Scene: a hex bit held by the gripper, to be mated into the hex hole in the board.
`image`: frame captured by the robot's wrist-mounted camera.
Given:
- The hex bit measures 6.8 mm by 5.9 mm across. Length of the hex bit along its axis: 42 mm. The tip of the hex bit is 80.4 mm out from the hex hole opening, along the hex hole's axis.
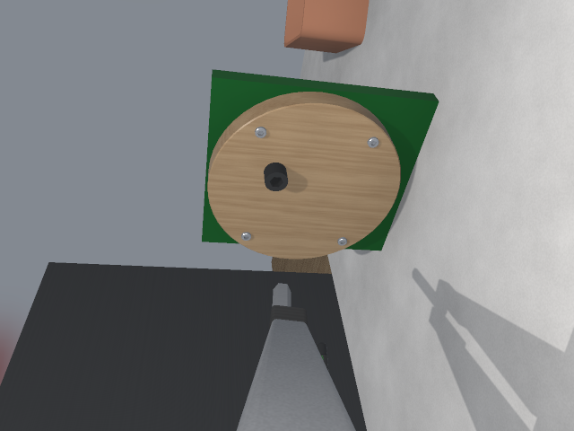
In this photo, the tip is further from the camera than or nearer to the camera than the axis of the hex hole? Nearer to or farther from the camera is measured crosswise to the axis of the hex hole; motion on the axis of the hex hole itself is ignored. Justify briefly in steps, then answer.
Tip at (282, 289), hex hole at (276, 182)
Gap along the axis ≈ 80.4 mm
Pushed straight in, it lands at (268, 168)
Its miss has a component of 14.1 px nearer to the camera
Scale that way ≈ 1.59 px/mm
Offset = 14.1 / 1.59 = 8.9 mm
So: nearer
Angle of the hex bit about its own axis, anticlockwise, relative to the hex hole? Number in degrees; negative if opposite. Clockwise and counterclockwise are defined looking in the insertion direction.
0
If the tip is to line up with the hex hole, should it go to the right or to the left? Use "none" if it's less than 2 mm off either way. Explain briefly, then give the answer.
Tip at (282, 289), hex hole at (276, 182)
Gap along the axis ≈ 80.4 mm
Pushed straight in, it lands at (268, 168)
Its miss has a component of 6.0 px to the left
Scale that way ≈ 1.95 px/mm
Offset = 6.0 / 1.95 = 3.1 mm
So: right
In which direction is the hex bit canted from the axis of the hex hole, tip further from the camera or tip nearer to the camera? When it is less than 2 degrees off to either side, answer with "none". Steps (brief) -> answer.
Tip at (282, 289)
10 mm back along its center line: (281, 302)
If it were straight, that would be at (284, 310)
The difference has a component of 6.6 px nearer to the camera
At about 1.75 px/mm, that's 6.6 / 1.75 = 3.8 mm
Its back end leans asin(3.8 / 10) = 22° that way, so its tip points further from the camera
So: further
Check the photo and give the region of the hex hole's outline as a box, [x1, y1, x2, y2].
[269, 177, 282, 187]
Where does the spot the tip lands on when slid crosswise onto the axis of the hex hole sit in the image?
(291, 303)
